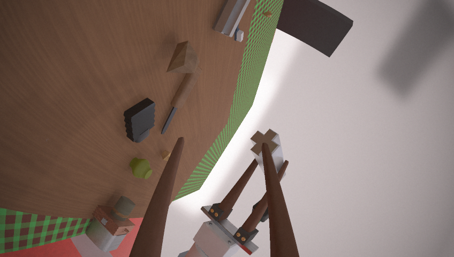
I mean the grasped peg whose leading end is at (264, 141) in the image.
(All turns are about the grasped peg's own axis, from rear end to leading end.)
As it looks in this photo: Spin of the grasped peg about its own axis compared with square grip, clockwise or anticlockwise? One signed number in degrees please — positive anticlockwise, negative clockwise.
-5
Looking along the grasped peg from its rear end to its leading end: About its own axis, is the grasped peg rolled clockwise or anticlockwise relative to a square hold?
anticlockwise
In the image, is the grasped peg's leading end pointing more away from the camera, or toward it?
toward
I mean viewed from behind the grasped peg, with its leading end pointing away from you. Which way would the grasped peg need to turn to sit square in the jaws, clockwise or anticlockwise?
clockwise
